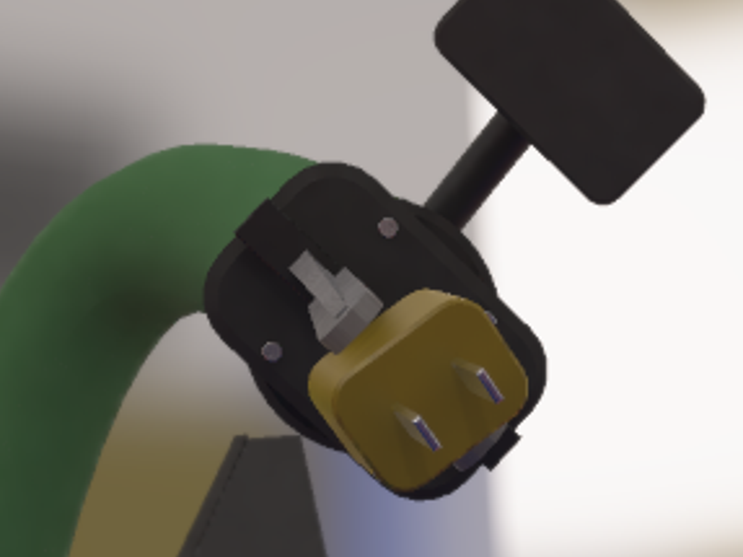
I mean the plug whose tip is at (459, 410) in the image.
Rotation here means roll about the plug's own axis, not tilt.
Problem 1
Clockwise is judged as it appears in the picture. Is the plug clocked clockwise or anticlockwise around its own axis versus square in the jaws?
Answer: Clockwise

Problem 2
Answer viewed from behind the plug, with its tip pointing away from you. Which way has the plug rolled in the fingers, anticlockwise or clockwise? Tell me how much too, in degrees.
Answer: Anticlockwise, 11.1°

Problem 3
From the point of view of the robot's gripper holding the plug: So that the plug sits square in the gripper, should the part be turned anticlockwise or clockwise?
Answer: Clockwise

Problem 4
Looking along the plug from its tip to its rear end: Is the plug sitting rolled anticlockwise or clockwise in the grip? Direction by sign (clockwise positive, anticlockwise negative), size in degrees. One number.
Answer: +11.1
